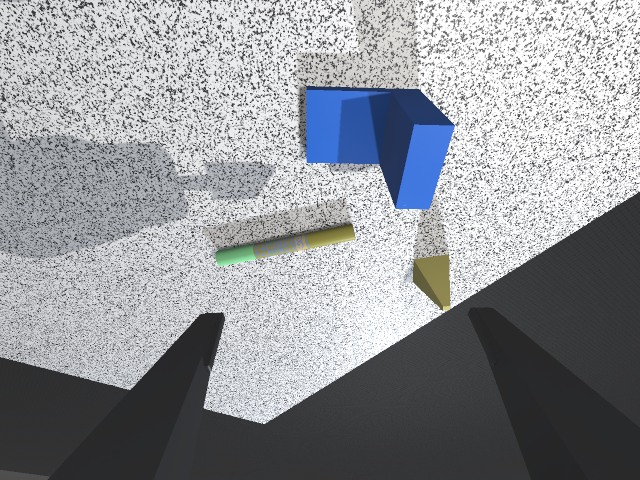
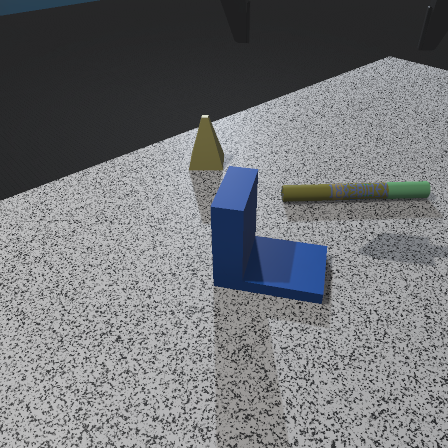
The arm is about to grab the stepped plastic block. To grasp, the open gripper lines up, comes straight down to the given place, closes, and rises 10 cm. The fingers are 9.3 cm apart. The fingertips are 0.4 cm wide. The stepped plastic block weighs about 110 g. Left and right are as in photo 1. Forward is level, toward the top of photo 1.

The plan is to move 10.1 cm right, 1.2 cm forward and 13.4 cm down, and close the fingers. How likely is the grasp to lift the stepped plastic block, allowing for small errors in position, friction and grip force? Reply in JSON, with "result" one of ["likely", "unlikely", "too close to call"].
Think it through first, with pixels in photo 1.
Open fingertips: (410, 142) and (544, 140)
Their height above the table: 3.5 cm
Way in: a finger hits the stepped plastic block at (424, 166).
Answer: {"result": "unlikely"}
